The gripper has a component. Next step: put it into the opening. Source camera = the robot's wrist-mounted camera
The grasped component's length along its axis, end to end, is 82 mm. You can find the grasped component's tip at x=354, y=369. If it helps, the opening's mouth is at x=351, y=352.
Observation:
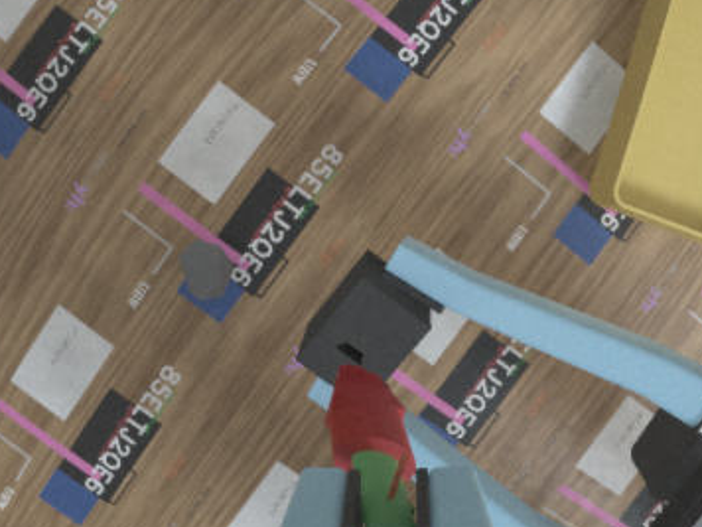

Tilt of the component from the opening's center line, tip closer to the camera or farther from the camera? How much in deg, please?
farther, 3°

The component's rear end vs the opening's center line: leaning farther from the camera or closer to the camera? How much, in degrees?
closer, 3°

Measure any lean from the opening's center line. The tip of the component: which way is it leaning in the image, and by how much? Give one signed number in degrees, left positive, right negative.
8°

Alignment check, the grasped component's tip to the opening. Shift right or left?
left

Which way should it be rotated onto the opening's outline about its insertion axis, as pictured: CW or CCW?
CW

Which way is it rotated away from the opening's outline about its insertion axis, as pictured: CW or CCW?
CCW

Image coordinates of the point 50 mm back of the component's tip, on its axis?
x=373, y=455

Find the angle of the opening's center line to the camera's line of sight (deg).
24°

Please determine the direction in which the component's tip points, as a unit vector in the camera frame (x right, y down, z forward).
[-0.18, -0.24, 0.95]

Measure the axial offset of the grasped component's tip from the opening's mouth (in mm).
12.0 mm

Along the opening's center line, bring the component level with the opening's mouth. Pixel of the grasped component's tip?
x=357, y=352

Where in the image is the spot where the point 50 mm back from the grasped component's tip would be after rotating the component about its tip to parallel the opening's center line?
x=340, y=463

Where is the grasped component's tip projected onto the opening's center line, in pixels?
x=348, y=369
